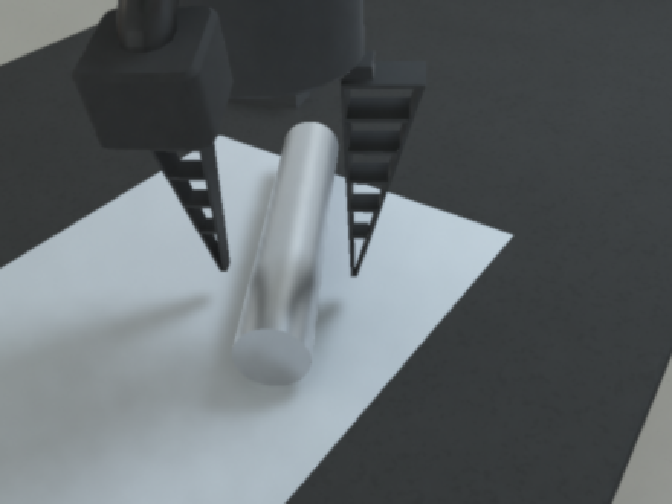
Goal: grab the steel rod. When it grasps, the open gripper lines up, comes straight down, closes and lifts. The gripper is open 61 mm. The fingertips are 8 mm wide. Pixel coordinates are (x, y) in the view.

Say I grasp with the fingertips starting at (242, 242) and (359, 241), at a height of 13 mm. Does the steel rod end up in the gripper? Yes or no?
Yes
